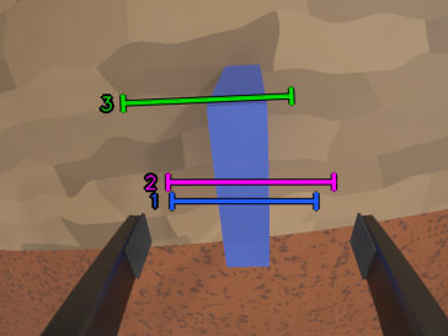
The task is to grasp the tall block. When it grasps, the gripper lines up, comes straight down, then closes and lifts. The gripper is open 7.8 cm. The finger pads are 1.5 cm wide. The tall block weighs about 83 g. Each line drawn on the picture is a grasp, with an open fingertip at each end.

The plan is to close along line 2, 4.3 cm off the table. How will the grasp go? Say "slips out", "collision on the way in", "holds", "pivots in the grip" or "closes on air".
holds
